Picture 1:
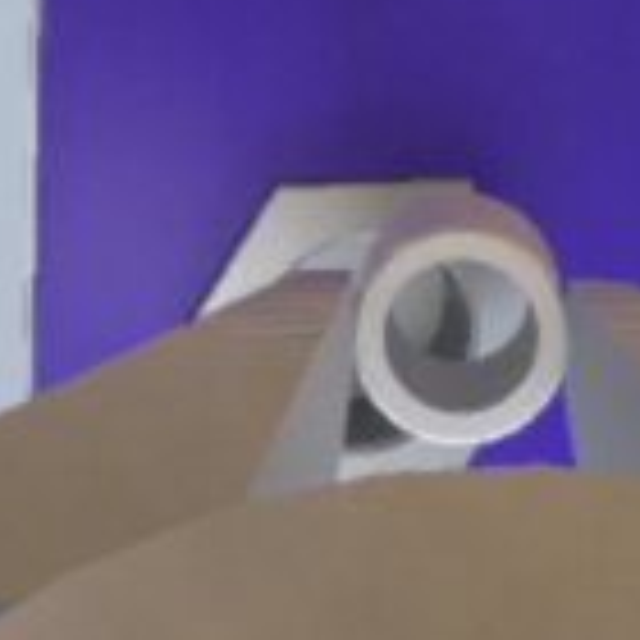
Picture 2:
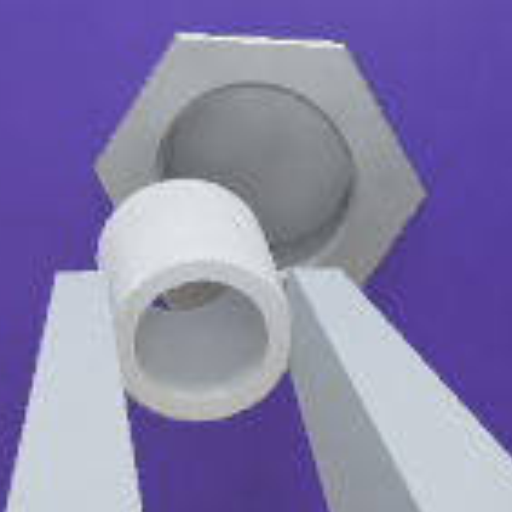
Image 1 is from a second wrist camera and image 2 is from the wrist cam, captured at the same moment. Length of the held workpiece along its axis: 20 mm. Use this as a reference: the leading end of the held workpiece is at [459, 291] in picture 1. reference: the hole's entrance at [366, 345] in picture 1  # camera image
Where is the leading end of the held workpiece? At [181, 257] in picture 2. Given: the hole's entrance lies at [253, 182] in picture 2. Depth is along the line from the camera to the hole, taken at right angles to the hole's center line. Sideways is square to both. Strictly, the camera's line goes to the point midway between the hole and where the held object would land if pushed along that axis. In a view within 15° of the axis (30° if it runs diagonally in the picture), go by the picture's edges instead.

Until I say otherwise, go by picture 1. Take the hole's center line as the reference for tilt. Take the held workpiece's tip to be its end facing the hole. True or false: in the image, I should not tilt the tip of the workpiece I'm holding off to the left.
False

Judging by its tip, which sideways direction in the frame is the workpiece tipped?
Right

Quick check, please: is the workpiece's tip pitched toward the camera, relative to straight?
No
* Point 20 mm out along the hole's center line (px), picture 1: [405, 420]
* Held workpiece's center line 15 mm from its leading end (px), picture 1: [460, 324]
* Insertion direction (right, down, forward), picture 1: [-0.27, -0.18, 0.95]
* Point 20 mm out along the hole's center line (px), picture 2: [240, 228]
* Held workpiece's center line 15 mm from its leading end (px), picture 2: [195, 317]
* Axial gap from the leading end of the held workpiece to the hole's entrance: 7.2 mm
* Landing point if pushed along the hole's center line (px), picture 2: [188, 239]
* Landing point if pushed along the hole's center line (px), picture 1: [443, 269]
